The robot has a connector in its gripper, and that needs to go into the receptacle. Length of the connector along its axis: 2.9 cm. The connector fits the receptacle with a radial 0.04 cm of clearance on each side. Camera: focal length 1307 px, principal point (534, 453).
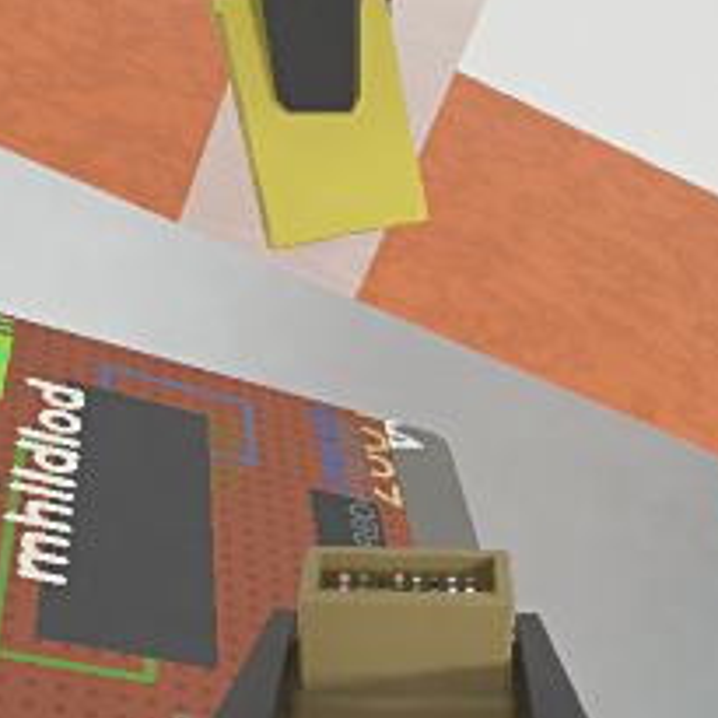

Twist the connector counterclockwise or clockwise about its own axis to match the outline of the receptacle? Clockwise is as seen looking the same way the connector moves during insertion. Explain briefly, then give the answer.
Across its tip, its midline runs from (271, 249) to (421, 219)
Matched to the receptacle, that would run from (271, 248) to (424, 220)
So it's rolled about 17° counterclockwise
Answer: clockwise
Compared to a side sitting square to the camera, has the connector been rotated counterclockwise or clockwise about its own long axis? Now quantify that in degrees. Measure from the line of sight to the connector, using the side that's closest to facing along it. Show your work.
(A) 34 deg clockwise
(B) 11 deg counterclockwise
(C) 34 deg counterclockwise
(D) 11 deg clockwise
Across its tip, its midline runs from (271, 249) to (421, 219)
Square to the camera, that would run from (270, 249) to (424, 220)
So it's rolled about 11° counterclockwise
Answer: B
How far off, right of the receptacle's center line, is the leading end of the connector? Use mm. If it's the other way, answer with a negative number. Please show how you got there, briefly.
Tip at (347, 234), receptacle at (408, 572)
Gap along the axis ≈ 27.9 mm
Pushed straight in, it lands at (347, 436)
Its miss has a component of 61.9 px left
Scale that way ≈ 8.26 px/mm
Offset = 61.9 / 8.26 = 7.5 mm
Answer: -7.5
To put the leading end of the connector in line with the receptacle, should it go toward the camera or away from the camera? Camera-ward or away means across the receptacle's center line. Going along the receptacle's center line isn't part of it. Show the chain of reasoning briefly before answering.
Tip at (347, 234), receptacle at (408, 572)
Gap along the axis ≈ 27.9 mm
Pushed straight in, it lands at (347, 436)
Its miss has a component of 135.1 px away from the camera
Scale that way ≈ 4.18 px/mm
Offset = 135.1 / 4.18 = 32.3 mm
Answer: toward
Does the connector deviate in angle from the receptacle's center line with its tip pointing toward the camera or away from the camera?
toward
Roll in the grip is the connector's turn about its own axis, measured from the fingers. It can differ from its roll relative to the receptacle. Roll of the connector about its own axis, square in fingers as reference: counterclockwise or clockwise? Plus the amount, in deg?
counterclockwise, 27 deg
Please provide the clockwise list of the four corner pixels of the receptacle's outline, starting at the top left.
(320, 553), (494, 556), (497, 592), (316, 589)
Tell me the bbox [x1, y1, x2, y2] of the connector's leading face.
[267, 219, 428, 250]
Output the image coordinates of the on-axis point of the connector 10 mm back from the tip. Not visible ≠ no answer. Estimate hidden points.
(330, 151)
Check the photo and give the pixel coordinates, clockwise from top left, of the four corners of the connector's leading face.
(267, 248), (415, 219), (428, 220), (275, 250)
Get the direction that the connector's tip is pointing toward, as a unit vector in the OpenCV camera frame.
[0.17, 0.95, 0.25]
